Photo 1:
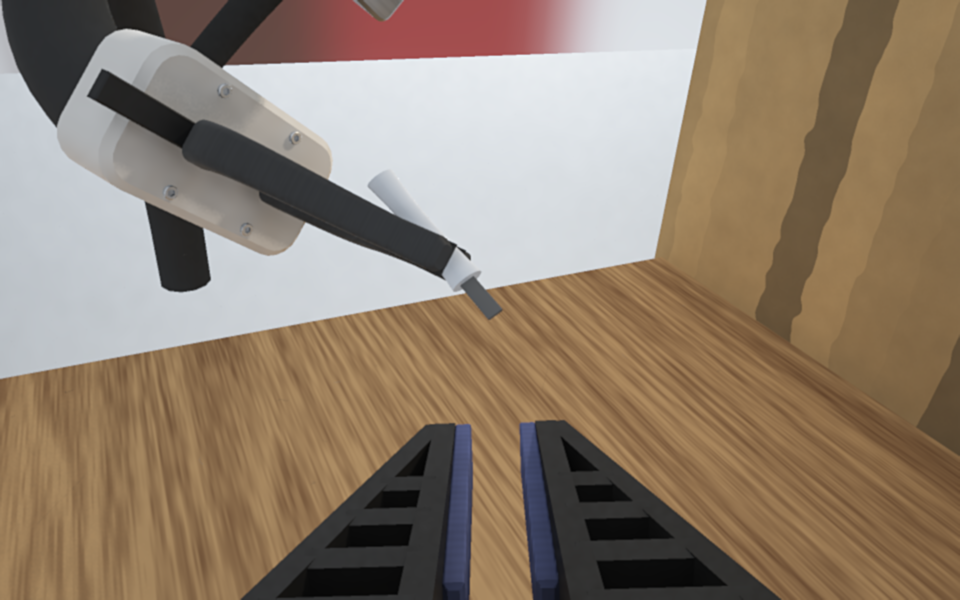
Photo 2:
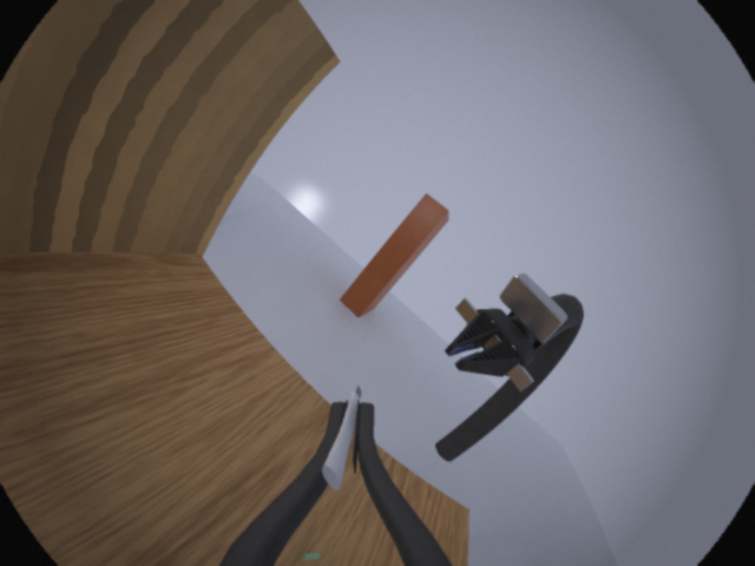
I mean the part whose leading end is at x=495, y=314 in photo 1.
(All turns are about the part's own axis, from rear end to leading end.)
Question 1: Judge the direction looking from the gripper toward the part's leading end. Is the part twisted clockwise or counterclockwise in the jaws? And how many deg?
Counterclockwise, 18.8°
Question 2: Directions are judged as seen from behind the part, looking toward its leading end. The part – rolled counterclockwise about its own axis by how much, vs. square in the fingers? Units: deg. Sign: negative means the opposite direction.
18.8
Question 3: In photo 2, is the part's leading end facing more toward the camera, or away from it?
Away
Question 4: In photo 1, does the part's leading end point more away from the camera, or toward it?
Toward
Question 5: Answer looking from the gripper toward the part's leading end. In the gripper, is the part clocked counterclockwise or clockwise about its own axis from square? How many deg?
Counterclockwise, 18.8°
